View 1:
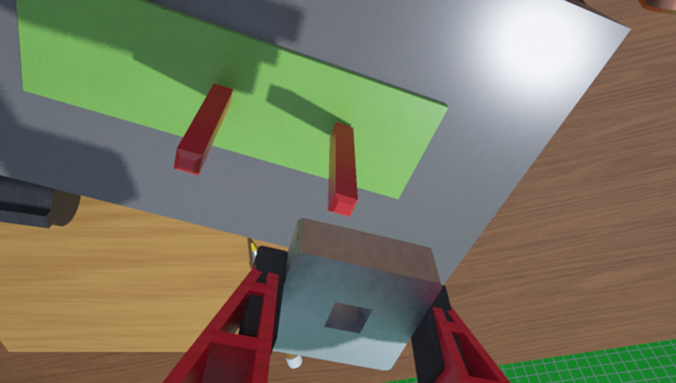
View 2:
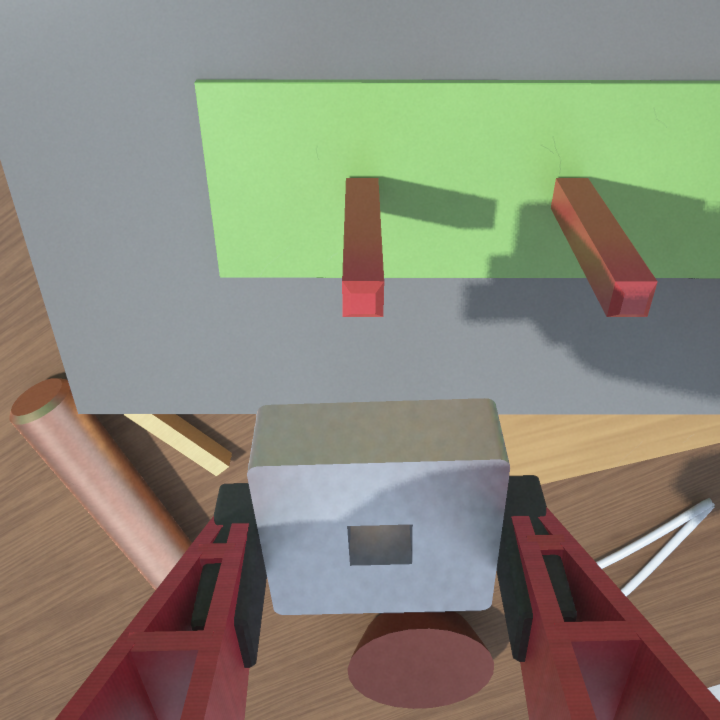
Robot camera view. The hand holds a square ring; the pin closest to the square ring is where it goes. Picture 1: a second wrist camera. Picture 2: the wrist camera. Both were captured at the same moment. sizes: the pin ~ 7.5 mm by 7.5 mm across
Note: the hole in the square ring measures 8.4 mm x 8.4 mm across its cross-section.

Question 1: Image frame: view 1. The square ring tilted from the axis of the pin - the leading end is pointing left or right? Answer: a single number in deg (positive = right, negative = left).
-1
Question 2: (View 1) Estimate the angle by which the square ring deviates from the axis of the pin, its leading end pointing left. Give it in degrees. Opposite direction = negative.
1
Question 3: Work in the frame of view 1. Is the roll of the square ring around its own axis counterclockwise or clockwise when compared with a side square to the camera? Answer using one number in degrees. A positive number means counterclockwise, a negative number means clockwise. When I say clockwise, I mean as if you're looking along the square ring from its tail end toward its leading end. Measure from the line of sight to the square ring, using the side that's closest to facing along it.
-19
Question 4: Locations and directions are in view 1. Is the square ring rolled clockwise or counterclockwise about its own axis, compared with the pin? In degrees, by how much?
2° counterclockwise
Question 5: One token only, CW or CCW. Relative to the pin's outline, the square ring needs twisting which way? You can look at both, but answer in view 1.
CW
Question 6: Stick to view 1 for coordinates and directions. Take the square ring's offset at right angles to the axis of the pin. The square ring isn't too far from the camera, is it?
No, it isn't.
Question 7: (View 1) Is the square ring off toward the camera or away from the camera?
toward the camera
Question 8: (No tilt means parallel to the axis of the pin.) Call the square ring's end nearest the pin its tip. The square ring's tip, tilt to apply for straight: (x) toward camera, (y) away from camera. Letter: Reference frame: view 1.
x
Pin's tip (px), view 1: (342, 208)
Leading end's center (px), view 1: (346, 280)
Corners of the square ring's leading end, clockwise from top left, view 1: (299, 215), (434, 247), (384, 333), (267, 310)
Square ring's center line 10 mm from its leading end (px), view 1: (347, 314)
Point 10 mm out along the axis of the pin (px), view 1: (343, 229)
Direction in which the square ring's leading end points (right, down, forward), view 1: [-0.01, -0.57, 0.82]
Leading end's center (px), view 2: (378, 481)
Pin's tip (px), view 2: (363, 303)
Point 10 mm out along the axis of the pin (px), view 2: (363, 335)
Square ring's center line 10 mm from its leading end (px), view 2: (380, 538)
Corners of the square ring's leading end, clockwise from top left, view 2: (255, 403), (496, 396), (480, 546), (281, 551)
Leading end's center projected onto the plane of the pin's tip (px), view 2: (373, 336)
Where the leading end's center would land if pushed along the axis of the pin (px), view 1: (344, 189)
